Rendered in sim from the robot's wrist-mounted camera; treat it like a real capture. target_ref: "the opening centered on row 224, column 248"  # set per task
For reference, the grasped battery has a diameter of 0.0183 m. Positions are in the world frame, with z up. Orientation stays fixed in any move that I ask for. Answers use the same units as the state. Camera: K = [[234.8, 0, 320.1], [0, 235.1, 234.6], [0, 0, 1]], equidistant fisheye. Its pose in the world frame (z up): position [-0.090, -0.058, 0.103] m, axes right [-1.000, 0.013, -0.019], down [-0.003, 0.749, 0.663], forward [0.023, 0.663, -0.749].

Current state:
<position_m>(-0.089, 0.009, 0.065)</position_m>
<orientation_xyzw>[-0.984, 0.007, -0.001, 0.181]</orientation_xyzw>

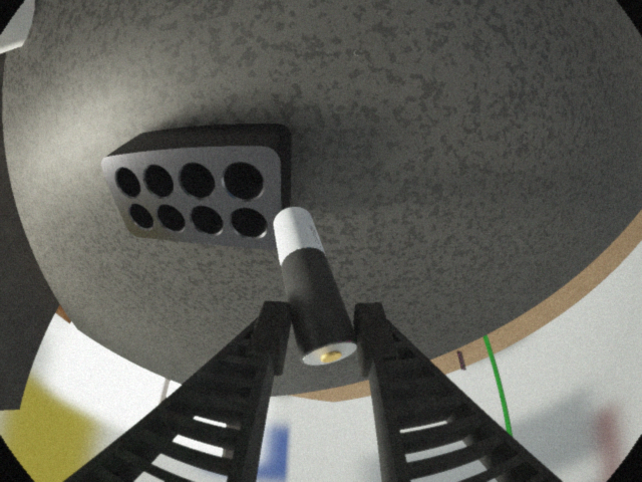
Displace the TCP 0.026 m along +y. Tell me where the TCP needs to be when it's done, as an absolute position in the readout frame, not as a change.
(-0.089, 0.035, 0.065)
